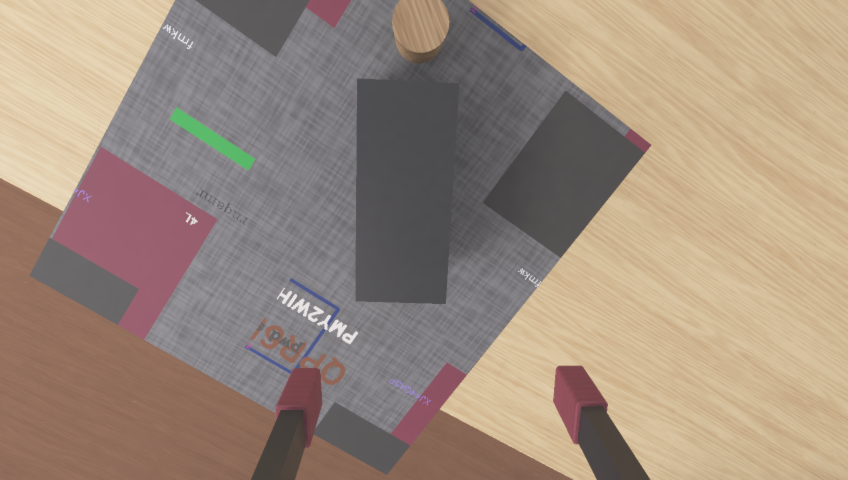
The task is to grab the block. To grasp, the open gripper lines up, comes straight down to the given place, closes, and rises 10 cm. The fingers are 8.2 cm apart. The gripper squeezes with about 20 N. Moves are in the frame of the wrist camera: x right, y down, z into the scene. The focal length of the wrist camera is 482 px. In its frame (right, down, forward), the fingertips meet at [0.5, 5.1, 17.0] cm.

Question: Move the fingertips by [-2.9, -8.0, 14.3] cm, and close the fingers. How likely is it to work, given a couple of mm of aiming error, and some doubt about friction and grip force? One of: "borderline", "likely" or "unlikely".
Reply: borderline
